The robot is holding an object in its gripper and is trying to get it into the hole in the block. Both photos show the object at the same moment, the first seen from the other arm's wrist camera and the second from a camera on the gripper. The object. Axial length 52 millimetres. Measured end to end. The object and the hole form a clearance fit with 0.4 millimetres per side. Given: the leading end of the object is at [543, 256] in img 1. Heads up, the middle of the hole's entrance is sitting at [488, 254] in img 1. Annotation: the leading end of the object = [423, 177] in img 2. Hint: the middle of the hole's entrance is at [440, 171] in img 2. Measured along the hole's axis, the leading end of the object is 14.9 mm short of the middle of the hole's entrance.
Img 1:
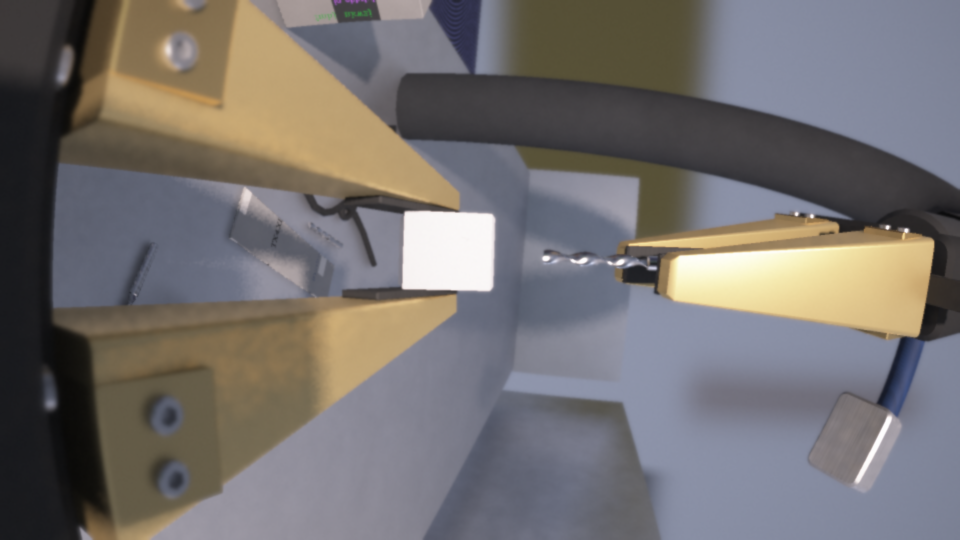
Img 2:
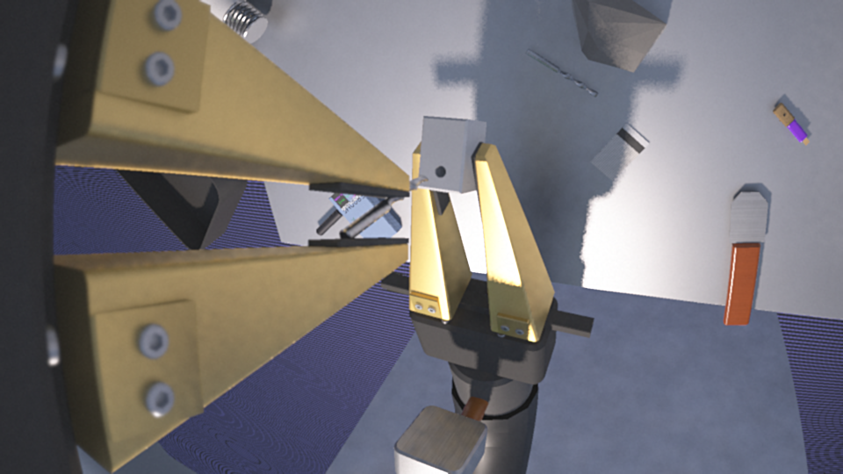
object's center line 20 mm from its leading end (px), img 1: [616, 260]
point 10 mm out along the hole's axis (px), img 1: [524, 255]
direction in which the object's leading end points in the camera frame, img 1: [-1.00, -0.06, 0.06]
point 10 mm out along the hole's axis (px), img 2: [429, 173]
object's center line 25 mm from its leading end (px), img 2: [390, 202]
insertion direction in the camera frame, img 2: [0.44, -0.17, 0.88]
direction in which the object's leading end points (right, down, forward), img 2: [0.43, -0.41, 0.81]
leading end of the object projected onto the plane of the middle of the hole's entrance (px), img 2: [440, 175]
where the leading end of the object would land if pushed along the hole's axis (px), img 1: [489, 254]

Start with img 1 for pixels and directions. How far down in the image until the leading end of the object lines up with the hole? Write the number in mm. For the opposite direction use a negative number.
-0.2

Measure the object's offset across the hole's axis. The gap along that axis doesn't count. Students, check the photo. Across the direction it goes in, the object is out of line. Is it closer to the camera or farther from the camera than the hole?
Closer

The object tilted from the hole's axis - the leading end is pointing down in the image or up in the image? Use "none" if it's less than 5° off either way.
none

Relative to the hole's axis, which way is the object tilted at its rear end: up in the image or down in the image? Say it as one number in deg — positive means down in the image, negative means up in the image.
1

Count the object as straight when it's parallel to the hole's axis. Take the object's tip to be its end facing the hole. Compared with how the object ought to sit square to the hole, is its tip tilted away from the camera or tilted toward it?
Away from the camera

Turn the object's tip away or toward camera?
toward
